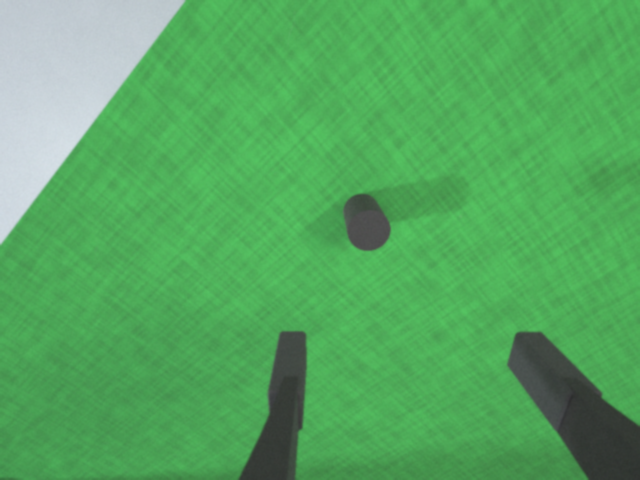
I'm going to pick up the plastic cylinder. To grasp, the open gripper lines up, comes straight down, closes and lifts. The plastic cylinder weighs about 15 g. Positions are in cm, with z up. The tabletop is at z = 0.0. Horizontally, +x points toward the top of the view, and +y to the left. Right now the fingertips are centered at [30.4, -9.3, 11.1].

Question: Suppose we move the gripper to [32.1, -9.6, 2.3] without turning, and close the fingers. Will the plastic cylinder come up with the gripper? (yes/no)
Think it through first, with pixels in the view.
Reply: Open fingertips: [318, 221] and [437, 221]
Their height above the table: 2.3 cm
Way in: clear.
The fingers overlap it by 1.5 cm from their tips.
Width at the pads: 2.3 cm
Once gripped, the pads press on it head-on.
Weight: about 15 g
Center of mass: [364, 220], 0.1 cm horizontally from the middle of where it's gripped
The pads can hold that.
Answer: yes
